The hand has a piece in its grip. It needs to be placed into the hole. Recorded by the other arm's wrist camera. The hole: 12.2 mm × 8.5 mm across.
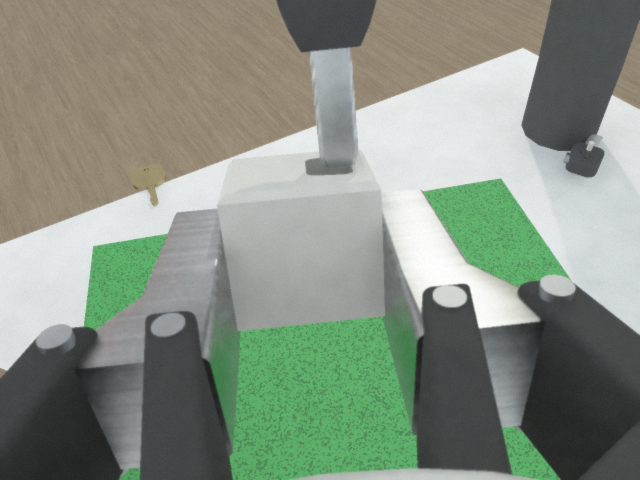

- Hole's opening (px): x=327, y=165
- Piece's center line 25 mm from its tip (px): x=326, y=20
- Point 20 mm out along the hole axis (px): x=320, y=55
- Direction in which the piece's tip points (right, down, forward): [0.10, 0.93, 0.36]
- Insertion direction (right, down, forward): [0.07, 0.90, 0.42]
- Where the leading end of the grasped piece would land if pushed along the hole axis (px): x=338, y=163
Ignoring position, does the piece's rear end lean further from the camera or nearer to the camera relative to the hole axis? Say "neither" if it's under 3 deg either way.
Further
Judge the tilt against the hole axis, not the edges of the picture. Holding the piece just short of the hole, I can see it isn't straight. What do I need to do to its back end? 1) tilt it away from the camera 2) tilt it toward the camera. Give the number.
2
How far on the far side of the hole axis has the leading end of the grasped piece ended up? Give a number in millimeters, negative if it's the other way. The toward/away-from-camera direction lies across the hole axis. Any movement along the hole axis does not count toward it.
0.9
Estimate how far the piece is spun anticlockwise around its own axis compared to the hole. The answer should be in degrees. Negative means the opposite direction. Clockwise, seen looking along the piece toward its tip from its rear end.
-1.8
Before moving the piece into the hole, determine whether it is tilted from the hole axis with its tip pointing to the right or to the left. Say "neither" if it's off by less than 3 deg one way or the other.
neither
